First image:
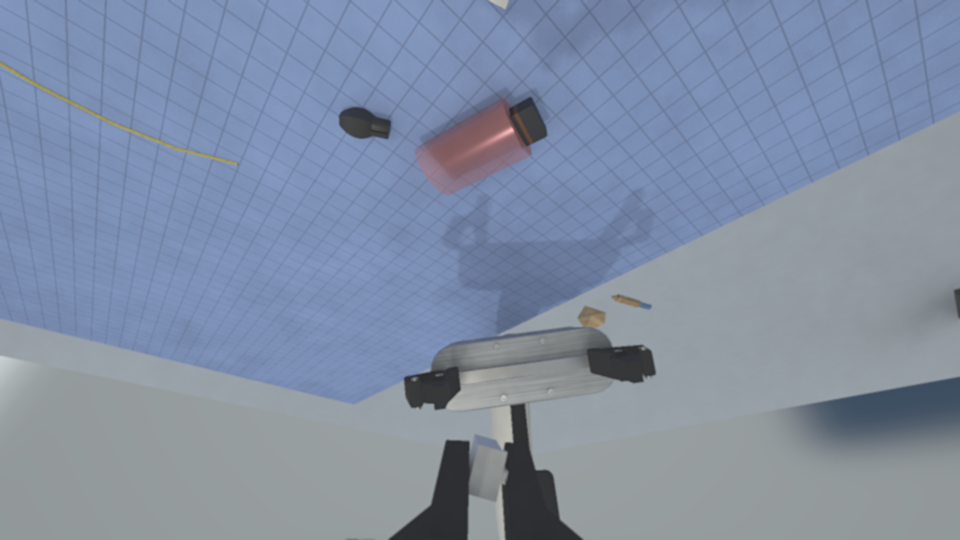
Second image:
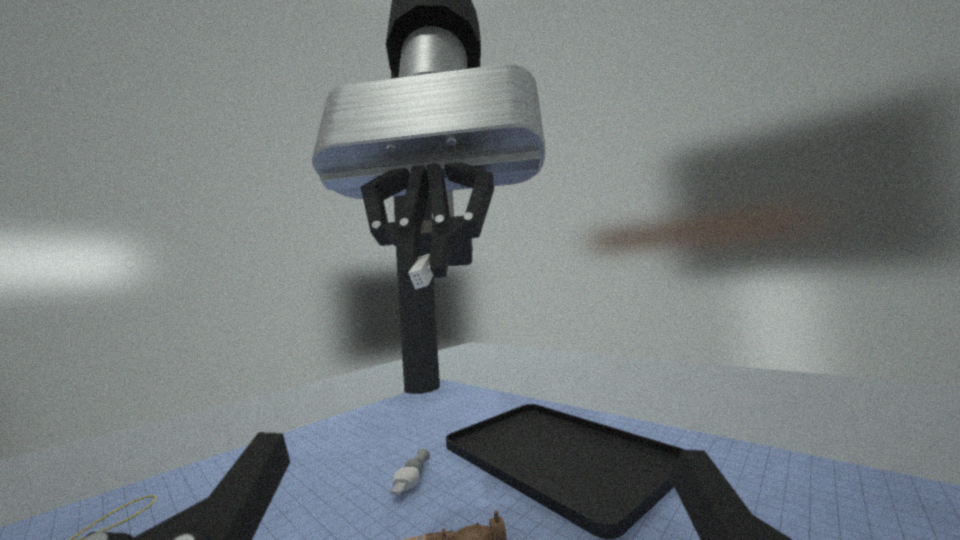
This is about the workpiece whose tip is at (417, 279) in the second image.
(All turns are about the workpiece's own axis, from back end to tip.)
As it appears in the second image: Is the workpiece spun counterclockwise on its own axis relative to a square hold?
yes
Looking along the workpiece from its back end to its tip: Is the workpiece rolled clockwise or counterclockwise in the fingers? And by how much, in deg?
clockwise, 12.3°
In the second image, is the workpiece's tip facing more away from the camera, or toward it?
toward
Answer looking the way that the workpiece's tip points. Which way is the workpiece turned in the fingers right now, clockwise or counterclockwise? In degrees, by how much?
clockwise, 12.3°
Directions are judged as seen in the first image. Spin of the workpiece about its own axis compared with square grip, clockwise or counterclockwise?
clockwise
